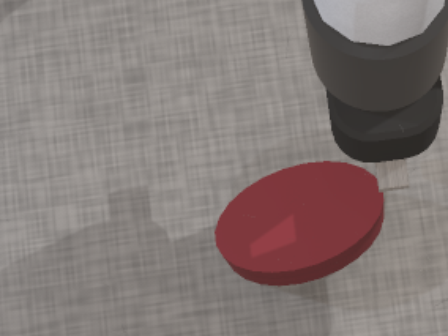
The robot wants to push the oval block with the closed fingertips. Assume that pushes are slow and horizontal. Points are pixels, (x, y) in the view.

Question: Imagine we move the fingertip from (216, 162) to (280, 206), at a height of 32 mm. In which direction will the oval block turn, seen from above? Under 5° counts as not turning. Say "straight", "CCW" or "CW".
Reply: straight
